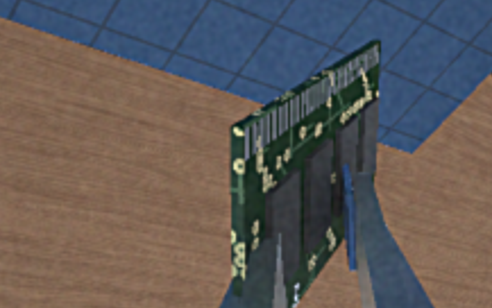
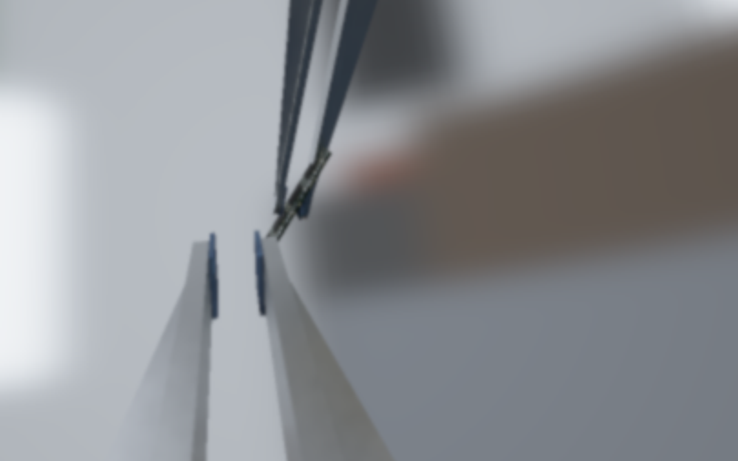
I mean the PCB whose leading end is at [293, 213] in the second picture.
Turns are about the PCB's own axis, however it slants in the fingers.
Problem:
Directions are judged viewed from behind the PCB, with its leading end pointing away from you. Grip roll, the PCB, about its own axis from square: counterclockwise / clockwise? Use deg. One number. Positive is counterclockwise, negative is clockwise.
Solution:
19.9
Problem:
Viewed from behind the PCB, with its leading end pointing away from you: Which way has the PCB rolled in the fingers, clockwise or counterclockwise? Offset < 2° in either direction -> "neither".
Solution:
Counterclockwise
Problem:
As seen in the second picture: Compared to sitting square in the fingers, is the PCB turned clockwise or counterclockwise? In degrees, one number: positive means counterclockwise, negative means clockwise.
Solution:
-19.9
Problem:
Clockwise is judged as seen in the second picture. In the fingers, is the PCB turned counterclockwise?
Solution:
No
